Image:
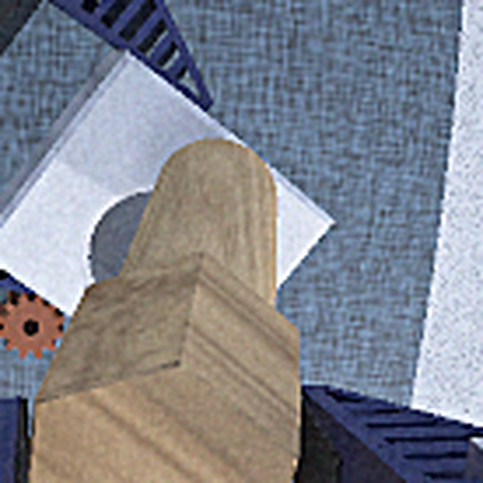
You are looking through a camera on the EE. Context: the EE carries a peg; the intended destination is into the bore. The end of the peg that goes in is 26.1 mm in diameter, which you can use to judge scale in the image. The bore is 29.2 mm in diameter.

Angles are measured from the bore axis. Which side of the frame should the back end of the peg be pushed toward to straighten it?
Right

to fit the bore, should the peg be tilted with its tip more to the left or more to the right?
left

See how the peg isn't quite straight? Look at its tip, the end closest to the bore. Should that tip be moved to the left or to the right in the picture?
Left

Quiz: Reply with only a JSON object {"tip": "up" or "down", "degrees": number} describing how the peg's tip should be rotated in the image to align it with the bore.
{"tip": "down", "degrees": 10}

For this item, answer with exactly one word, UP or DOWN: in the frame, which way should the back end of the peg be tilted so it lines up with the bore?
UP

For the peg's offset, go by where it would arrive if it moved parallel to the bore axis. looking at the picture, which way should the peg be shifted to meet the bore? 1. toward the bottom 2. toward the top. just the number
1

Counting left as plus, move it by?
12.3 mm

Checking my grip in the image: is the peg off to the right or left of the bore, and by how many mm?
Right, 12.3 mm
